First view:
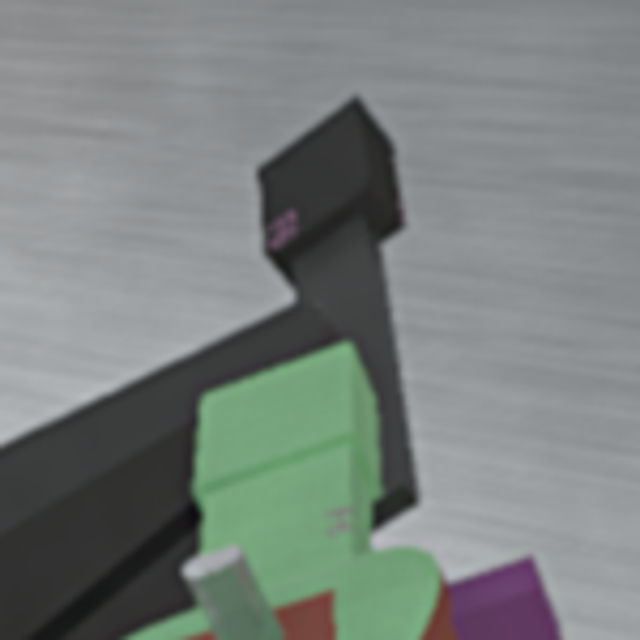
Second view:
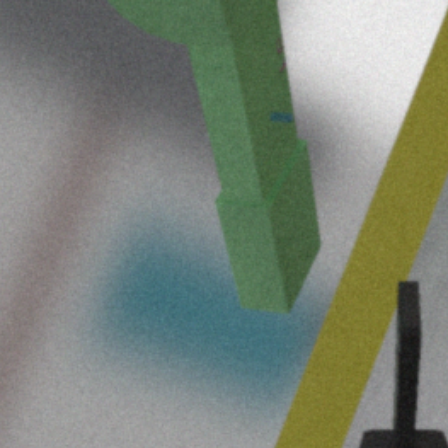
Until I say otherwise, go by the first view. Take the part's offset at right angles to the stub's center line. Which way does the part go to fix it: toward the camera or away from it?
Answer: Away from the camera, 18 mm.

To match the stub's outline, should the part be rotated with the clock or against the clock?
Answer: against

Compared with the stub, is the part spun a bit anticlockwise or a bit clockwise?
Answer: clockwise

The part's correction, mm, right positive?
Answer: 7 mm

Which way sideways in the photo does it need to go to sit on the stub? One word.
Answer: right

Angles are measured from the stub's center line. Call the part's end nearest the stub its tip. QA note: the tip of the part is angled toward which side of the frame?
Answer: Right

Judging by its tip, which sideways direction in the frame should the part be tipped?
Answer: Left

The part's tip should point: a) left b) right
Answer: a

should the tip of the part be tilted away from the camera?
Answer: no

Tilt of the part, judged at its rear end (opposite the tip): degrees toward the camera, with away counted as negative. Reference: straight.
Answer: 3°

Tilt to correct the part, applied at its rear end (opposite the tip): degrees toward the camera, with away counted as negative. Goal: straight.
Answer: -3°
